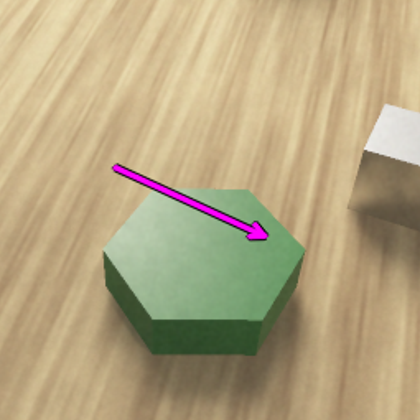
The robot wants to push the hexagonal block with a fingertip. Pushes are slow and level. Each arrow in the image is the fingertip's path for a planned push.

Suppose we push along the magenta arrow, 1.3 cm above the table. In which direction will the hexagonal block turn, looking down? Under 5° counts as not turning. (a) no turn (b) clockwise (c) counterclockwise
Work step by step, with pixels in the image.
The push goes from [115, 167] to [264, 236].
In the image, it goes mostly right.
The center of mass is at [202, 268]. Projected to the push's height, it's at [202, 260].
The push's line passes above the center of mass.
Pushing right, above the center of mass, turns it clockwise.
Answer: b
